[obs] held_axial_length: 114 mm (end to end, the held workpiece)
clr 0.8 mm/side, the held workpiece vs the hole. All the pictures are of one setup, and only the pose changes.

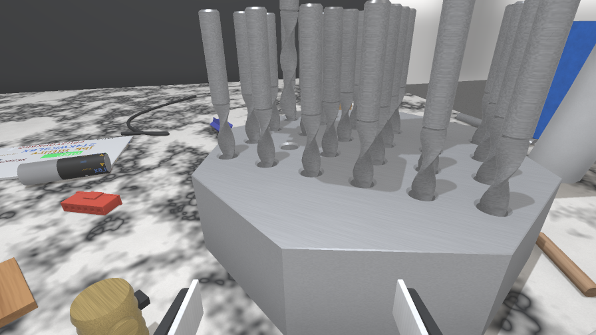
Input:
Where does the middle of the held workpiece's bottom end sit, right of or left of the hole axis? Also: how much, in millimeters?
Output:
Left, 0.2 mm
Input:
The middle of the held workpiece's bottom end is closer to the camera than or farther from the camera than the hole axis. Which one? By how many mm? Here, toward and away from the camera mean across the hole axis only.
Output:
Farther, 4.6 mm
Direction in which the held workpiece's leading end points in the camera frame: [-0.03, 0.87, 0.50]

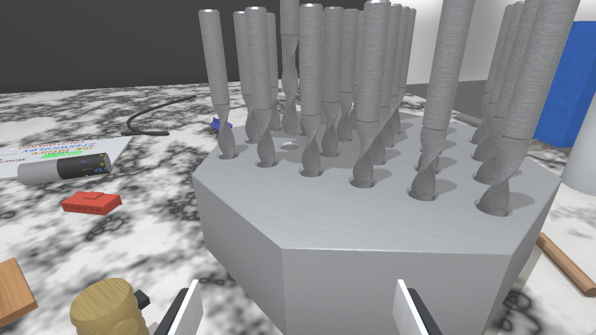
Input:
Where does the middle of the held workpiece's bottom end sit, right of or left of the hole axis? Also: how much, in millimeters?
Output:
Right, 0.8 mm
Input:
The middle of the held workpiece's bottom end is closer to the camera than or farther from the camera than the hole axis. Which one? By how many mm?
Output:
Farther, 1.3 mm
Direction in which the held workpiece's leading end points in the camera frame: [-0.01, 0.88, 0.48]

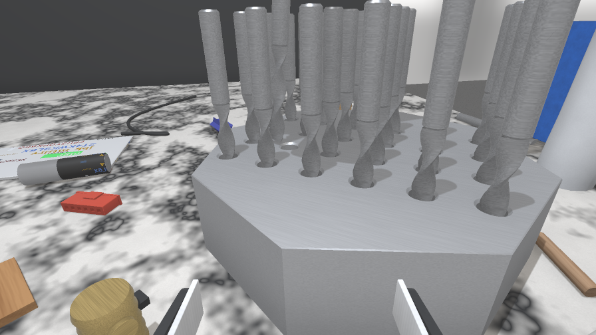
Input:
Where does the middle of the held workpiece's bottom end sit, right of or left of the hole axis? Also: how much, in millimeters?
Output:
Left, 9.0 mm
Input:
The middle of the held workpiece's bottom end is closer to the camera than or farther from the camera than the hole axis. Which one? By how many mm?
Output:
Farther, 7.2 mm
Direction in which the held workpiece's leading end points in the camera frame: [-0.06, 0.90, 0.43]

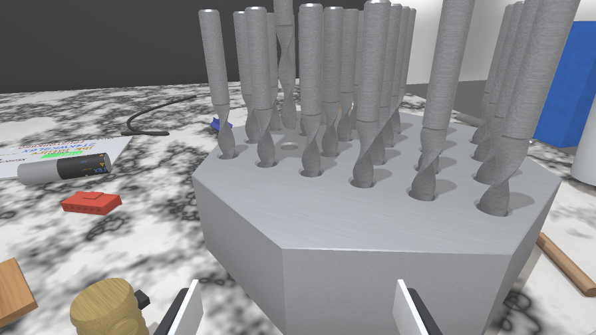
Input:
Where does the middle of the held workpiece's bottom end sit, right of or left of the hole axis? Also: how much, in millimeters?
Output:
Right, 0.3 mm
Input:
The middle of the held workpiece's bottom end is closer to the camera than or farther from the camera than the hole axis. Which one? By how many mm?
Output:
Closer, 0.1 mm
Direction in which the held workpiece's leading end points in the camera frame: [0.03, 0.89, 0.45]

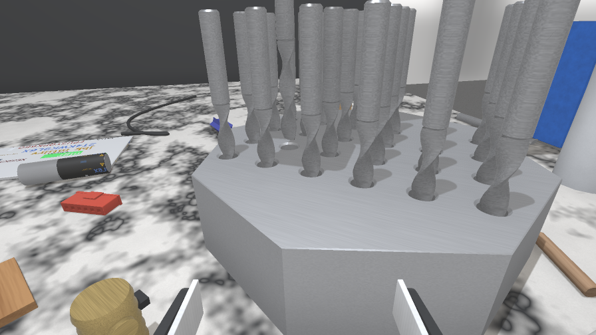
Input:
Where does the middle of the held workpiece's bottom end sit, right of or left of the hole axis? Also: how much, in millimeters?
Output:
0.0 mm
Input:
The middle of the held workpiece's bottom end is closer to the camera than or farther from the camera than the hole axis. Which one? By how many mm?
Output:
0.0 mm
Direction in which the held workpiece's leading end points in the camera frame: [0.02, 0.90, 0.44]

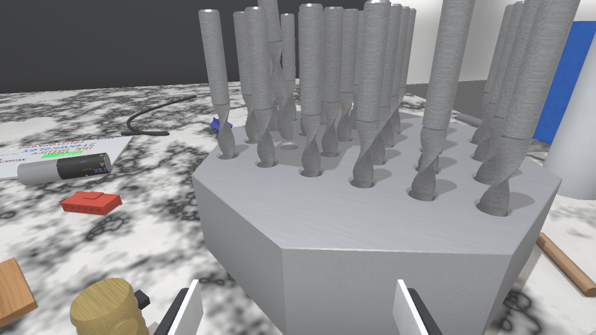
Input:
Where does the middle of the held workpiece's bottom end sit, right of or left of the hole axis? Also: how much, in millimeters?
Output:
Left, 1.6 mm
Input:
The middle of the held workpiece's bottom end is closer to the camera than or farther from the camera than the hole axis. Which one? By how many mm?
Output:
Farther, 1.3 mm
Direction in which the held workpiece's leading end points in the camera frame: [0.11, 0.87, 0.48]

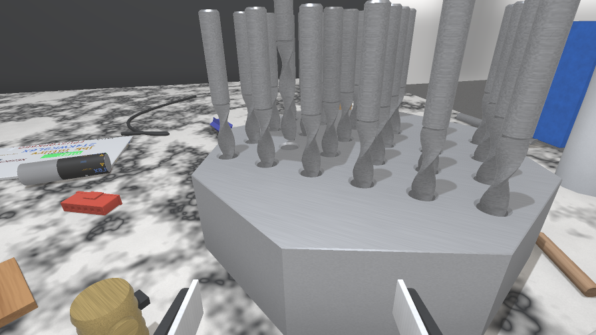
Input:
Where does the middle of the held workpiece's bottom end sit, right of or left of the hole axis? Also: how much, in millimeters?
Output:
Right, 0.1 mm
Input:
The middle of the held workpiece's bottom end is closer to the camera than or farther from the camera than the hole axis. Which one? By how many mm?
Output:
Farther, 0.2 mm
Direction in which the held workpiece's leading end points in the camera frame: [0.03, 0.90, 0.44]
